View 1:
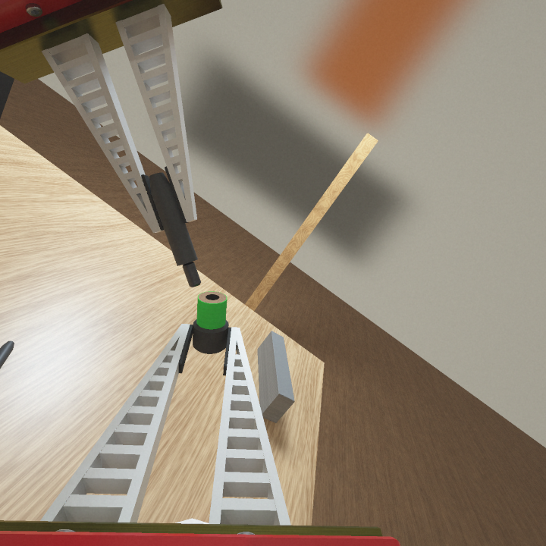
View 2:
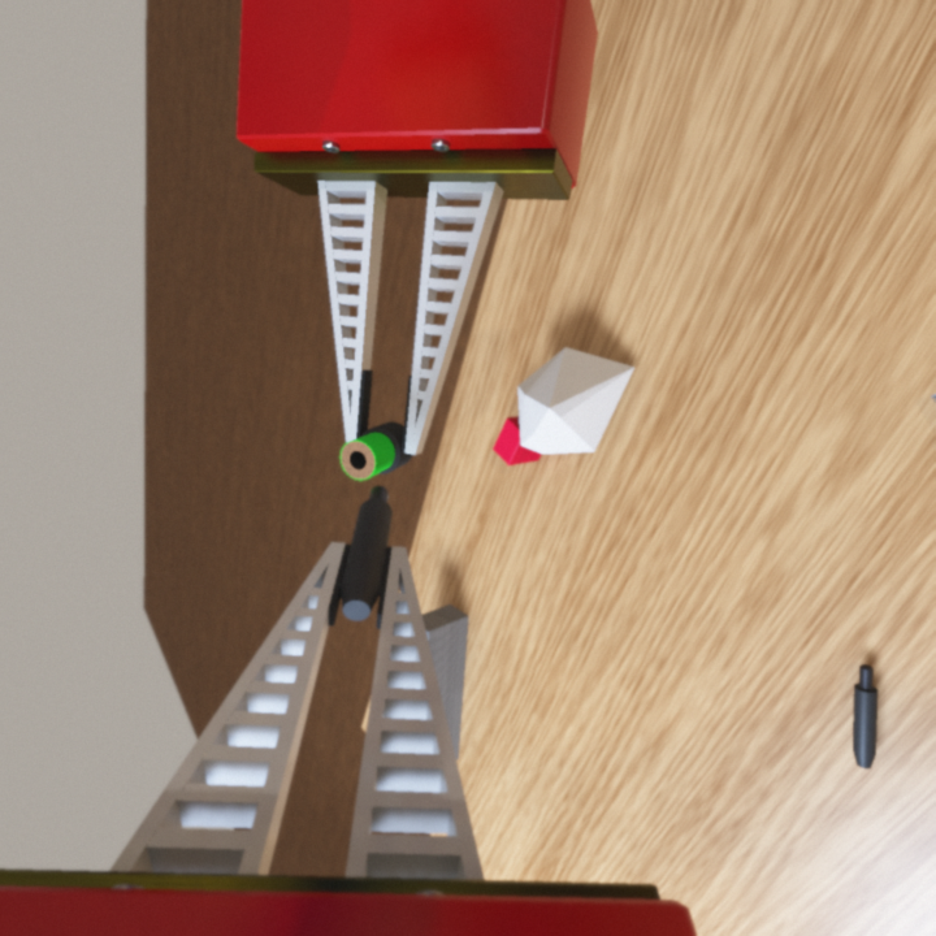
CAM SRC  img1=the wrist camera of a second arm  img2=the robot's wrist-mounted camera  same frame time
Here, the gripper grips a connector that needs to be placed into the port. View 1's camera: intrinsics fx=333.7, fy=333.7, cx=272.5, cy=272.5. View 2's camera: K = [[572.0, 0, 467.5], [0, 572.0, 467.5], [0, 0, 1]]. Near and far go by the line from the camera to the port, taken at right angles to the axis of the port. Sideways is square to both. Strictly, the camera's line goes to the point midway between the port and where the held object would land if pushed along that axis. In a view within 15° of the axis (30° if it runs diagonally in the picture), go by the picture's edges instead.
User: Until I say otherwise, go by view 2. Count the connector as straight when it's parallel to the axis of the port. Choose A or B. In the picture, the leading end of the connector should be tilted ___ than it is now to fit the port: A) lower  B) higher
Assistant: A

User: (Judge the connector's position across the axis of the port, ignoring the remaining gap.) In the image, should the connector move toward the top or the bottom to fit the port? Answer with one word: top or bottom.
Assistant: top

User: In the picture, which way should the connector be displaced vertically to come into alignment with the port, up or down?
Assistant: Up

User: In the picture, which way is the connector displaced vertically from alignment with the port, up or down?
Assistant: Down

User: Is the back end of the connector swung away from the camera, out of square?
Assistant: No

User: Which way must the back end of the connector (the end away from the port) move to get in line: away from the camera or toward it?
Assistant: Away from the camera

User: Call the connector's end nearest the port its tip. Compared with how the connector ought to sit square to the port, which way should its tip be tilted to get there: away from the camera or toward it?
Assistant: Toward it

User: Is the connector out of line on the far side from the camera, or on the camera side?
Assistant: On the camera side, 2.4 mm.

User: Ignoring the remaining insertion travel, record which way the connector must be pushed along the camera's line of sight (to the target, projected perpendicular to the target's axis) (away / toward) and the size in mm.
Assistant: Away, 2.4 mm
